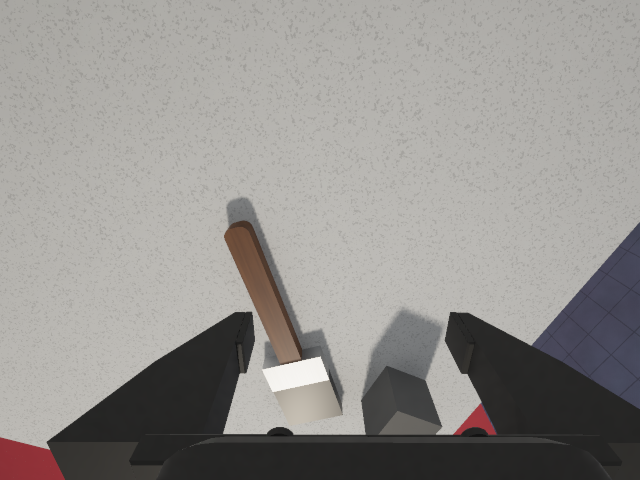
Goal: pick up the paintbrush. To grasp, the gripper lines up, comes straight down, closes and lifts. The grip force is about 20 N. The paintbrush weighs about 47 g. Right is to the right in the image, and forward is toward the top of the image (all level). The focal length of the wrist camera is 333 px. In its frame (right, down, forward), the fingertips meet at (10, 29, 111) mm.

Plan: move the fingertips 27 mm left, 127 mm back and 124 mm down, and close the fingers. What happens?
It's held firmly, and lifts cleanly.

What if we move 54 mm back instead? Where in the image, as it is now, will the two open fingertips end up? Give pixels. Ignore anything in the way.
(264, 435) and (425, 435)

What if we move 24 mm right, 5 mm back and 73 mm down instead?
(323, 245) and (442, 246)

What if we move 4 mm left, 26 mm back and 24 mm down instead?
(260, 339) and (409, 340)

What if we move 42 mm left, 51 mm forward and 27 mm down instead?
(133, 154) and (319, 155)

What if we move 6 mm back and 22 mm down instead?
(265, 302) and (425, 302)

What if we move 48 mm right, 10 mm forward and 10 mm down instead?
(394, 283) and (578, 283)

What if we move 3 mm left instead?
(245, 325) and (438, 326)

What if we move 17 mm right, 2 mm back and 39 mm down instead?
(308, 272) and (452, 273)
